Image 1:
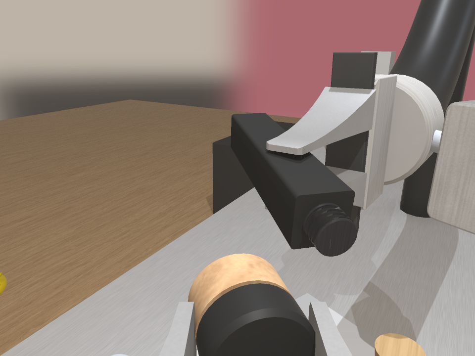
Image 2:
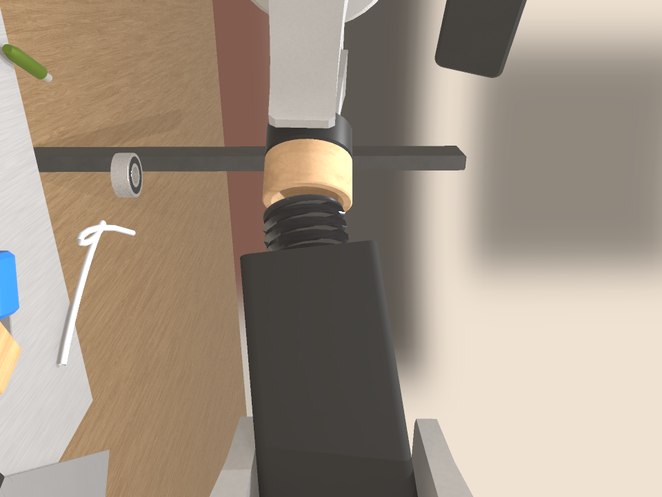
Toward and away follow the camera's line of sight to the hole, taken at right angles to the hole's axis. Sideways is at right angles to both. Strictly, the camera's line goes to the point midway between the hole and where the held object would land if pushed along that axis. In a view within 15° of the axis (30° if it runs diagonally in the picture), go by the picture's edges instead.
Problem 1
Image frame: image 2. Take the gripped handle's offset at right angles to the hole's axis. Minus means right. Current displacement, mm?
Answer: 1.0 mm
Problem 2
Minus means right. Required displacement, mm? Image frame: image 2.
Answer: -1.0 mm
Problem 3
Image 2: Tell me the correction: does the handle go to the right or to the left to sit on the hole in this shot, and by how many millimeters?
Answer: To the right, 1.0 millimeters
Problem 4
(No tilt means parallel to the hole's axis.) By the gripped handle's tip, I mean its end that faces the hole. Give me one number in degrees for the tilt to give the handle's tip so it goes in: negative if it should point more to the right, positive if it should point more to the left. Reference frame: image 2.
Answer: -8°
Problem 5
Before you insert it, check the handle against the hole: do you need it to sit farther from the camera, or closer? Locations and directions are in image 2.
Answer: Farther
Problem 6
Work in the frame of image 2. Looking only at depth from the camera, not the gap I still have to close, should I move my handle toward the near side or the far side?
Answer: Toward the far side.
